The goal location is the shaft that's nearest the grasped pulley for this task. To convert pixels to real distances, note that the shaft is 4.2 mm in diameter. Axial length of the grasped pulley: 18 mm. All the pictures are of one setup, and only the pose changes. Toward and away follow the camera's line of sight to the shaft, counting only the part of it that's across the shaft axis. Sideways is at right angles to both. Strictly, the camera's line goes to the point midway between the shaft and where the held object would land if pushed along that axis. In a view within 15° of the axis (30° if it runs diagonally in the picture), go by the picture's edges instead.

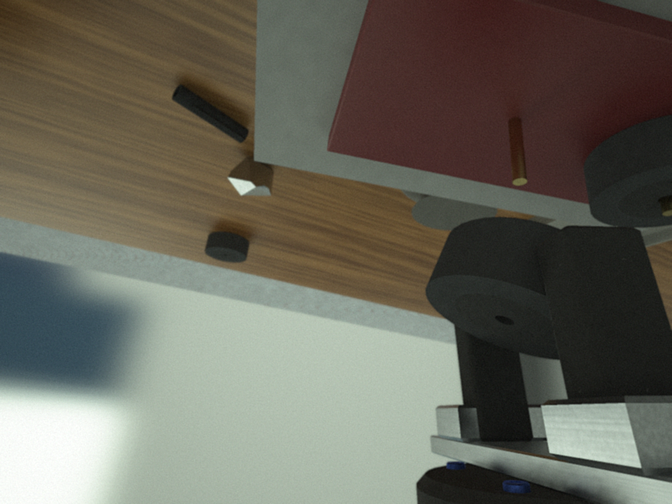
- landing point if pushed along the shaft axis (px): (516, 179)

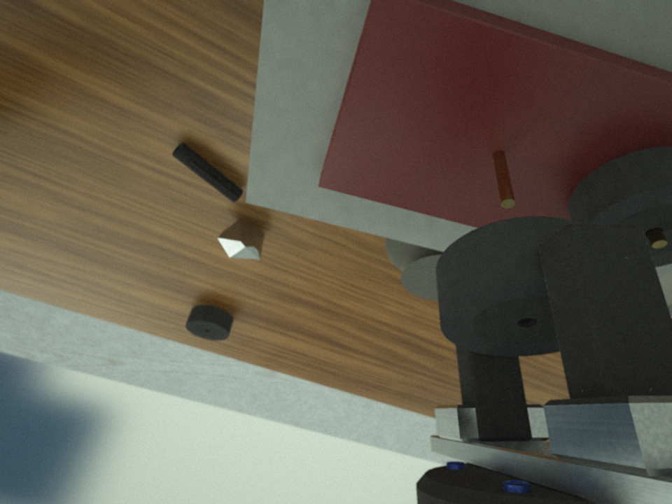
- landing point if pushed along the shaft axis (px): (504, 210)

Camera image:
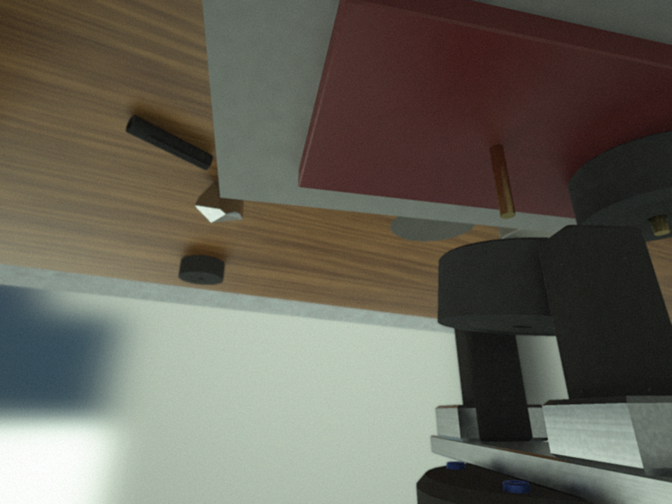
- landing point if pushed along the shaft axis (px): (511, 217)

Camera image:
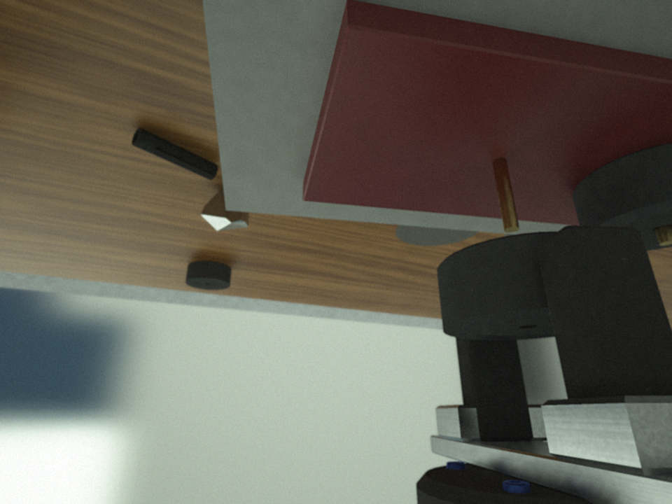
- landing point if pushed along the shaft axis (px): (510, 230)
